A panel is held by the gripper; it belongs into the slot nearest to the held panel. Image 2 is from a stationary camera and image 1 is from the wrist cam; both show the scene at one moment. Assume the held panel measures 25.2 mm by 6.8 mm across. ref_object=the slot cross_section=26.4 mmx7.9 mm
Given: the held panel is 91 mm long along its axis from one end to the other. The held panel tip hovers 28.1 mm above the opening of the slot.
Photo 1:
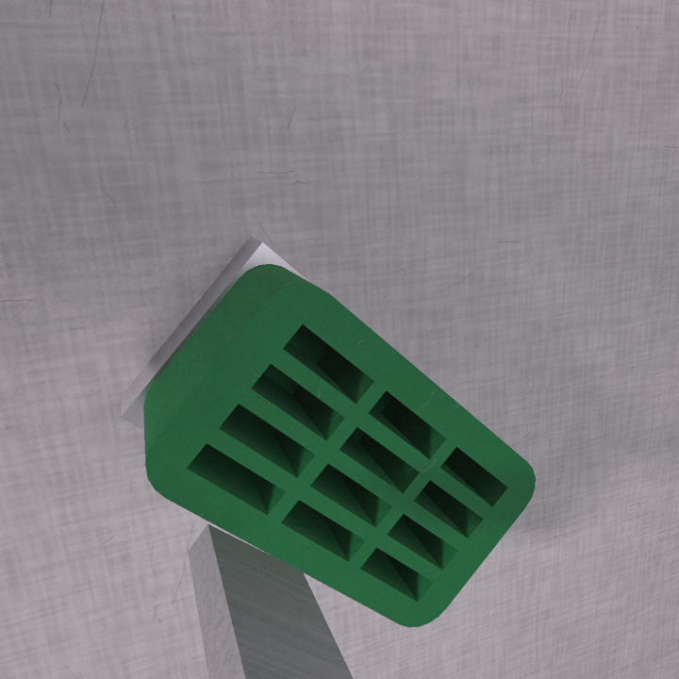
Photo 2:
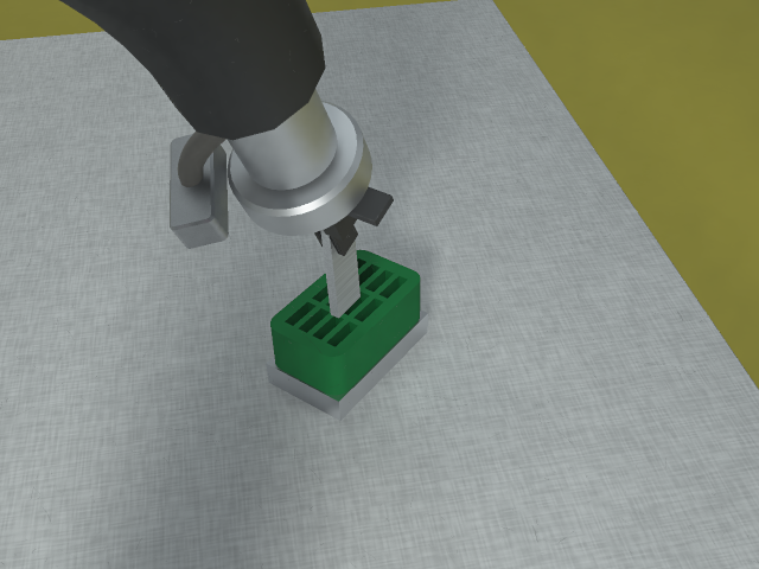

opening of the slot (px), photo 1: [238, 480]
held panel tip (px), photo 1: [247, 561]
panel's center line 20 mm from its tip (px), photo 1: [269, 626]
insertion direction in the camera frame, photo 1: [-0.34, -0.25, 0.91]
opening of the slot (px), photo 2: [342, 334]
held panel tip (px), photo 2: [345, 305]
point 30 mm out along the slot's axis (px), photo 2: [340, 301]
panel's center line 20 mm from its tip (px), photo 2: [343, 283]
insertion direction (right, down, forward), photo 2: [0.02, 0.77, 0.64]
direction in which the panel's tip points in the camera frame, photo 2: [0.06, 0.77, 0.63]
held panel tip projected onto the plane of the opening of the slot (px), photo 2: [347, 336]
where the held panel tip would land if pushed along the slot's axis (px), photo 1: [227, 493]
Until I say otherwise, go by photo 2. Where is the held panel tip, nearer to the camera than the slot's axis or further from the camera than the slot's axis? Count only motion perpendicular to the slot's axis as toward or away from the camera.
nearer
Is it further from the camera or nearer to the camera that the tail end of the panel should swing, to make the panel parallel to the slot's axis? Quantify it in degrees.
1° nearer
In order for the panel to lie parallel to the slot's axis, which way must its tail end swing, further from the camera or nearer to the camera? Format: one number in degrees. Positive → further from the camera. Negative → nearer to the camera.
-1
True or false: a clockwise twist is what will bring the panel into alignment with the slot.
True
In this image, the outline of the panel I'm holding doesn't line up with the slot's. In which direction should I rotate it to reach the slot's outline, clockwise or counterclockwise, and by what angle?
Clockwise, 2°.
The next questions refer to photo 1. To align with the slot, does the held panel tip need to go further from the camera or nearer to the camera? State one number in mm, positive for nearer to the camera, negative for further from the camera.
2.6
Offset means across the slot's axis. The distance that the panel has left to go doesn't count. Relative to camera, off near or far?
Far
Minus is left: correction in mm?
3.5 mm
